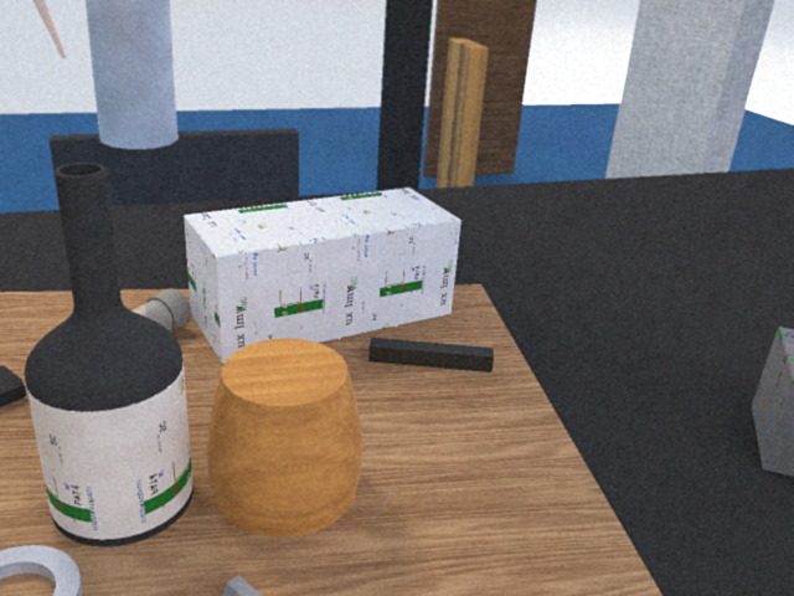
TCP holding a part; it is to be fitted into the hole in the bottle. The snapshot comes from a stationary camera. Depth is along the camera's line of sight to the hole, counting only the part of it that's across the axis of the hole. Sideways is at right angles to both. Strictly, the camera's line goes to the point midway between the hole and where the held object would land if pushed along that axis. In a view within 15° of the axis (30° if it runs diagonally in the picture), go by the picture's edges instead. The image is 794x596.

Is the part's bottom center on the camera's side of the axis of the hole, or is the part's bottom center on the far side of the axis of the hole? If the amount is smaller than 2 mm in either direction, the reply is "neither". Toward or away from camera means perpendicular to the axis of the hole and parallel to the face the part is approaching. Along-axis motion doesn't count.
neither

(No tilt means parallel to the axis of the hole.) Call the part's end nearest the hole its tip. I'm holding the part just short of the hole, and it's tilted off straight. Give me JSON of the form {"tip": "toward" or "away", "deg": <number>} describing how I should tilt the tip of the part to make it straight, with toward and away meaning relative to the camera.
{"tip": "toward", "deg": 10}

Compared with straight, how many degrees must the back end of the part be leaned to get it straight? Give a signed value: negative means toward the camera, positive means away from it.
+10°

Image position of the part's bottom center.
(64, 57)

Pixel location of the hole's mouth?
(79, 169)

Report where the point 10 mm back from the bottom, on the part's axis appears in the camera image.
(49, 25)

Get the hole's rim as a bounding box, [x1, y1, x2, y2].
[58, 163, 100, 175]

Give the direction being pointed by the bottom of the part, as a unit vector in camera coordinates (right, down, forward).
[0.12, 0.73, 0.67]

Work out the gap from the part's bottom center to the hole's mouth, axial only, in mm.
35.1 mm

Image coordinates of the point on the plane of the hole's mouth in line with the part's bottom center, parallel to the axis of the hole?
(79, 169)
